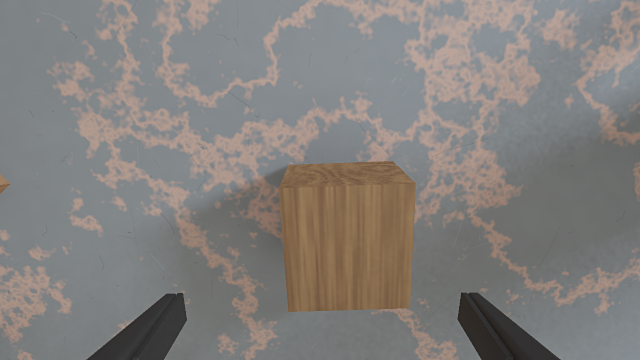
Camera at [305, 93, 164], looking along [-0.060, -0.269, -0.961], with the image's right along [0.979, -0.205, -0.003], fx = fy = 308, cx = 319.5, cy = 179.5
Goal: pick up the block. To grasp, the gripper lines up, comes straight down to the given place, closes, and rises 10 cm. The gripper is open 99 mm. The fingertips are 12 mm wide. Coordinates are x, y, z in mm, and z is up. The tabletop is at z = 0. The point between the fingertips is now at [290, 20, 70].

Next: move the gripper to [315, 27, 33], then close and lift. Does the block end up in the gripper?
Yes

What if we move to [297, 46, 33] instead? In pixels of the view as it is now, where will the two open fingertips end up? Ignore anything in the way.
[215, 201] and [434, 200]

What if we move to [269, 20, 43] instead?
[167, 274] and [386, 273]
